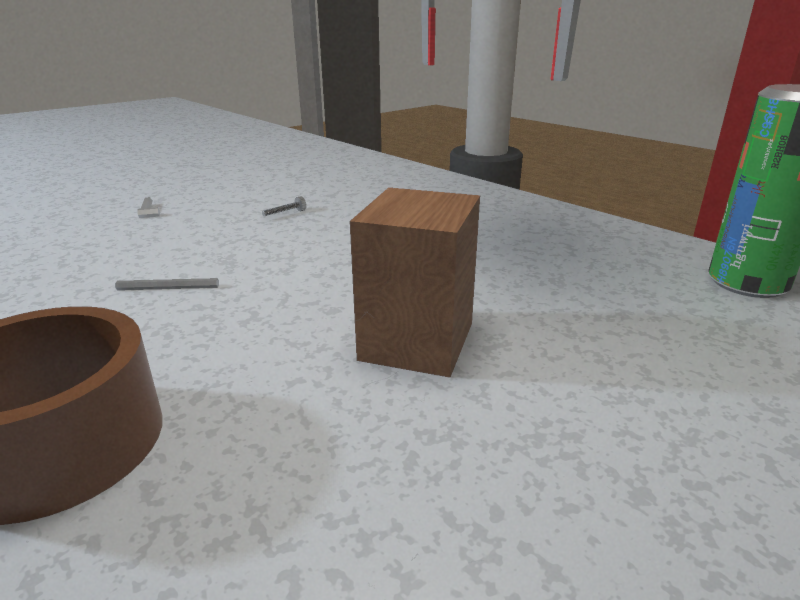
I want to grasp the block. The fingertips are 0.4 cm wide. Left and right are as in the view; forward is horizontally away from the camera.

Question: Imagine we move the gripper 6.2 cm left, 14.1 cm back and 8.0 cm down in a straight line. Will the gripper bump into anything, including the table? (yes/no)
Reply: no
